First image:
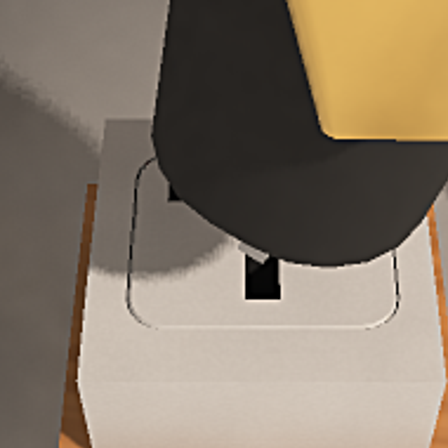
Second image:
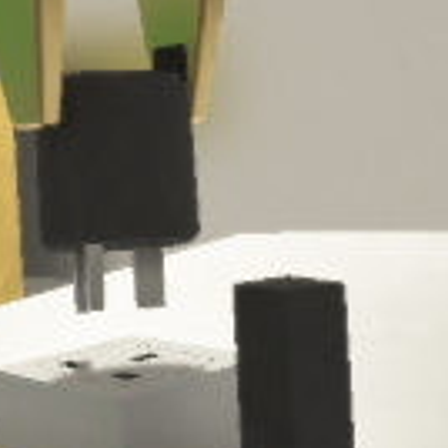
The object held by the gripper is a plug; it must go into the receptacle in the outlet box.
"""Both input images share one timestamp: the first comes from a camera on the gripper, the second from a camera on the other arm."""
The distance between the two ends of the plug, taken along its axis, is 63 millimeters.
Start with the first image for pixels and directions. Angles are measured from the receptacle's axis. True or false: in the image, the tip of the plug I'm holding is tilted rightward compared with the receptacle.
False
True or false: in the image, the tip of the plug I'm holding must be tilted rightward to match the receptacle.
True
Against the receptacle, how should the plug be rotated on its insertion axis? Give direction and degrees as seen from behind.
Anticlockwise 30°
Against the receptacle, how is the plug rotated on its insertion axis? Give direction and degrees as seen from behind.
Clockwise 30°
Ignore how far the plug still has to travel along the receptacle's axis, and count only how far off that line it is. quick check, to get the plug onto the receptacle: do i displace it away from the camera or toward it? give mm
away from the camera, 4.3 mm
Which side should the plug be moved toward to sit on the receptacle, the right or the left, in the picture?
left
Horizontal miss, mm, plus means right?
4.1 mm
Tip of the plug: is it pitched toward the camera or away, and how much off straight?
Away, 7°
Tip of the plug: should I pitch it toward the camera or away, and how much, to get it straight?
Toward, 7°
